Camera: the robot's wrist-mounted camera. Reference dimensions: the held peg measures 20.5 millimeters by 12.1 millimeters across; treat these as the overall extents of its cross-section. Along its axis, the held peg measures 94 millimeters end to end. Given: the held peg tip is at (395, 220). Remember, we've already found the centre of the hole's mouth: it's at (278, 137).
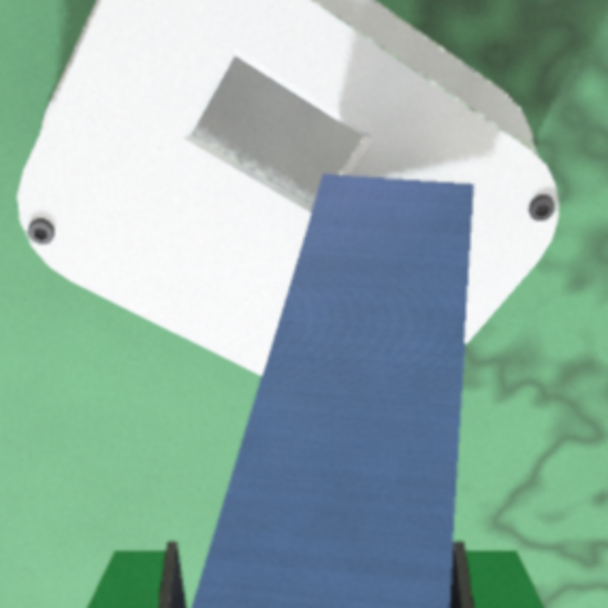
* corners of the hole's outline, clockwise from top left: (234, 56), (365, 139), (317, 210), (190, 136)
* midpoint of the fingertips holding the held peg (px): (315, 593)
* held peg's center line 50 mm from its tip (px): (355, 448)
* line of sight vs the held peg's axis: 27°
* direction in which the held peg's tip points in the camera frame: [0.14, -0.69, 0.71]
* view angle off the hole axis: 23°
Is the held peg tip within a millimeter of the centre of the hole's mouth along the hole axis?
no
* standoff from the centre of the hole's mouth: 7.7 mm
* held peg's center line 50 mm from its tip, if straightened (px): (439, 453)
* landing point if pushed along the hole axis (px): (390, 194)
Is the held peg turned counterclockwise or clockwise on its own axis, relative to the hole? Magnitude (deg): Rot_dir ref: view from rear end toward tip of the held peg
counterclockwise, 33°
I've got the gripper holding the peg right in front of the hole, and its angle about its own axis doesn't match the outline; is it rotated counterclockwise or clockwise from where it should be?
It's rotated 33° counterclockwise from where it should be.
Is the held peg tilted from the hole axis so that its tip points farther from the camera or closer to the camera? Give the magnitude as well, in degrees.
farther, 2°
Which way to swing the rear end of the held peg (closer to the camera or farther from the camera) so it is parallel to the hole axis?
farther
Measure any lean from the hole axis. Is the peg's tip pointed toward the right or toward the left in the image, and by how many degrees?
Toward the right, 10°
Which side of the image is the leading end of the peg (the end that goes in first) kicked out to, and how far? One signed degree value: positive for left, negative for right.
-10°
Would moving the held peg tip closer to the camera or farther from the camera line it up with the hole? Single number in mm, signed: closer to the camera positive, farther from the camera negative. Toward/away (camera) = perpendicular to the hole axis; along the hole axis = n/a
10.4
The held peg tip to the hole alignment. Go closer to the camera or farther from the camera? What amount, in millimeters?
closer, 10.4 mm
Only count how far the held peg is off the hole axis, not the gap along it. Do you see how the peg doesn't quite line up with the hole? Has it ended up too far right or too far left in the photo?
It's ended up too far right.
